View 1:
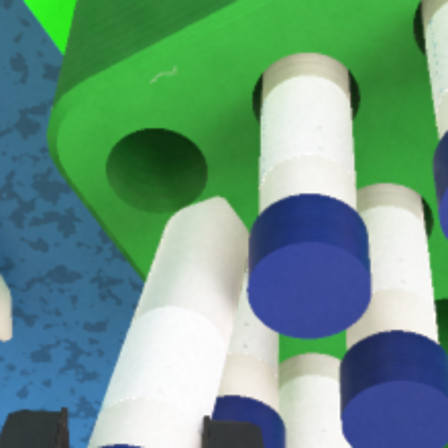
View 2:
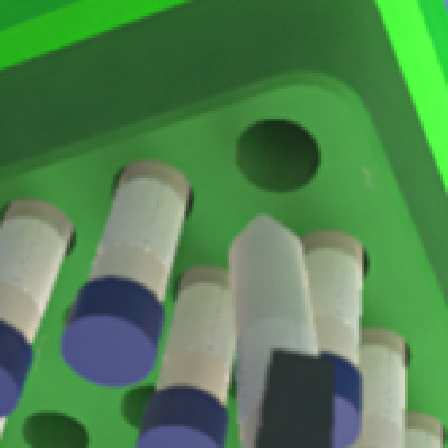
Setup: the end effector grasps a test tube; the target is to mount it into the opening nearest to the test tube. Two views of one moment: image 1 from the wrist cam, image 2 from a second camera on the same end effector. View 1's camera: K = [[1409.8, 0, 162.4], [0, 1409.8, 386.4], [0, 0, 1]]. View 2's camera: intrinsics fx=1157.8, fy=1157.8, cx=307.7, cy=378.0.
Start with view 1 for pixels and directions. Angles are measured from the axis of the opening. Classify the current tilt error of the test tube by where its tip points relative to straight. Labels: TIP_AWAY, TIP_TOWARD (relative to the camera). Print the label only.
TIP_AWAY
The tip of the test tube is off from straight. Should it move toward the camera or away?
toward
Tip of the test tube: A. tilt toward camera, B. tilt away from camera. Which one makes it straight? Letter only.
A
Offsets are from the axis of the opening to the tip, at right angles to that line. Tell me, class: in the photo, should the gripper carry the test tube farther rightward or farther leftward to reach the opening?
It should carry it farther leftward.
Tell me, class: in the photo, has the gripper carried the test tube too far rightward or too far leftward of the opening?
It has carried it too far rightward.
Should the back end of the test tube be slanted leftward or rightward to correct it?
It should be slanted rightward.
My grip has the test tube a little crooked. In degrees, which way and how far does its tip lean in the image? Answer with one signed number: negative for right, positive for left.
-6.7°
